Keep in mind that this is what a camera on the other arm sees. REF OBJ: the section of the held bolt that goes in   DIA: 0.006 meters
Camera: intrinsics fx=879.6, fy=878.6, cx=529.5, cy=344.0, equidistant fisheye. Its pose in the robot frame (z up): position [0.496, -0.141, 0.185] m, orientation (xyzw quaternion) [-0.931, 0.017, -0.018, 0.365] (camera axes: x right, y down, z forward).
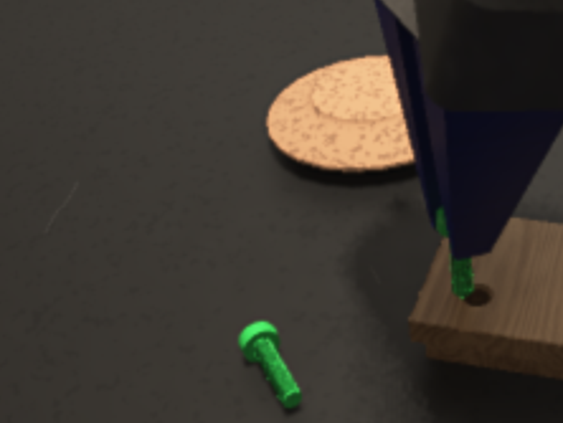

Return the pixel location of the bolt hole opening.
(477, 294)
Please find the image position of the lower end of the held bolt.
(462, 290)
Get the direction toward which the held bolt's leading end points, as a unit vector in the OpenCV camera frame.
[-0.02, 0.68, 0.73]
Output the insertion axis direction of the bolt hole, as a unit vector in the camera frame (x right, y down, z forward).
[-0.02, 0.68, 0.73]
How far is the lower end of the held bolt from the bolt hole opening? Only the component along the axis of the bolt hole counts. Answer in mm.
1.0 mm
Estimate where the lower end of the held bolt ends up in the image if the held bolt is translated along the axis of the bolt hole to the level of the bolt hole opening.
(462, 293)
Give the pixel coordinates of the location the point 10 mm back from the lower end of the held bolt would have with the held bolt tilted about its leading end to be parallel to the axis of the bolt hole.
(461, 263)
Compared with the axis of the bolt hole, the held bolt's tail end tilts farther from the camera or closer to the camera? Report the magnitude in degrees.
0 degrees
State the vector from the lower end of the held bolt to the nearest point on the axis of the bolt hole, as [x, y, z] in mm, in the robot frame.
[4.0, -0.8, 0.0]
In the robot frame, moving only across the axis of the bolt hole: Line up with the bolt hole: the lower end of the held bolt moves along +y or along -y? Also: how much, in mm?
0.8 mm -y
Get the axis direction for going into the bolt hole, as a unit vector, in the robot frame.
[0.00, 0.00, -1.00]
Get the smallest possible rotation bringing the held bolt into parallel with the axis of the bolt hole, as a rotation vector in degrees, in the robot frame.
[0, 0, 0]
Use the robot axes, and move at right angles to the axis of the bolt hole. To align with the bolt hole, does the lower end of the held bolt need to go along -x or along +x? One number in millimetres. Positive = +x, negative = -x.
+4.0
